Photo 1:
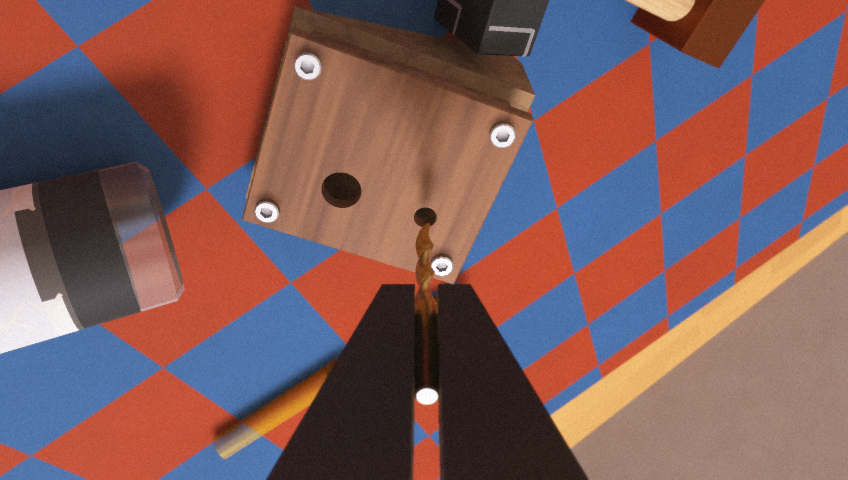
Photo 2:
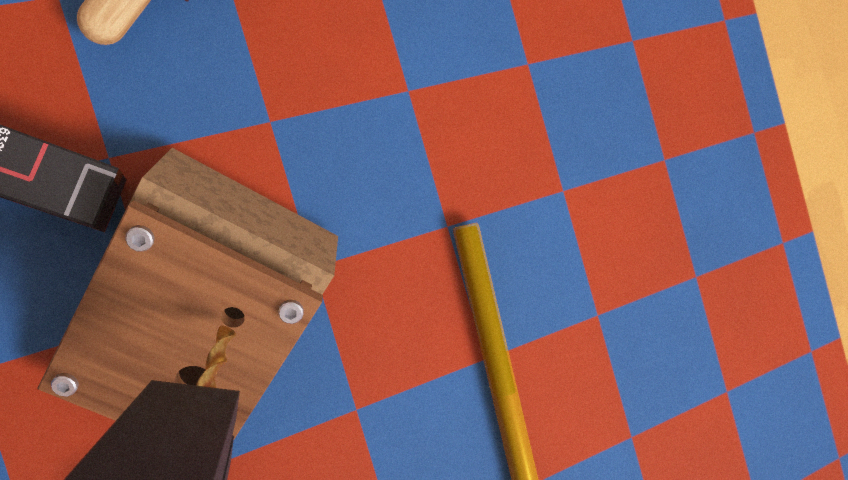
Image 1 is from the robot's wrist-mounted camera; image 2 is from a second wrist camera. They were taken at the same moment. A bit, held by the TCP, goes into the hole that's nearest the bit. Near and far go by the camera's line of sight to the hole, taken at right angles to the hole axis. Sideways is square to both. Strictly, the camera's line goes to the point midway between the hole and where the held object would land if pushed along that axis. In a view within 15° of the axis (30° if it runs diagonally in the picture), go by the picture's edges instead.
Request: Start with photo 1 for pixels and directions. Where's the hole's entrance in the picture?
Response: [425, 217]
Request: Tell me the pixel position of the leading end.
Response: [424, 230]
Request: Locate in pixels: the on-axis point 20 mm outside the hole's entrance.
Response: [425, 262]
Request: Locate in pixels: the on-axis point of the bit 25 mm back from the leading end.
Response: [425, 291]
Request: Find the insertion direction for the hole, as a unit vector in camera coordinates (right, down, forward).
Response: [0.00, -0.53, 0.85]
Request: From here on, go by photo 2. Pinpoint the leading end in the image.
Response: [227, 330]
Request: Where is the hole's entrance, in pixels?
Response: [232, 317]
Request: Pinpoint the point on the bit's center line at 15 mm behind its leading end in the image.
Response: [214, 366]
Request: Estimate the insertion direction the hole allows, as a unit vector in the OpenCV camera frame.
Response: [-0.08, -0.40, 0.91]
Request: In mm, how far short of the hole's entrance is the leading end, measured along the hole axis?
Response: 6 mm
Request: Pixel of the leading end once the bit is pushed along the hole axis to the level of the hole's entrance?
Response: [232, 317]
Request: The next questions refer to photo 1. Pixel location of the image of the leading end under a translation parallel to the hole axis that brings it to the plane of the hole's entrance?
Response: [424, 217]
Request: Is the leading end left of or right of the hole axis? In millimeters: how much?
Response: 0 mm
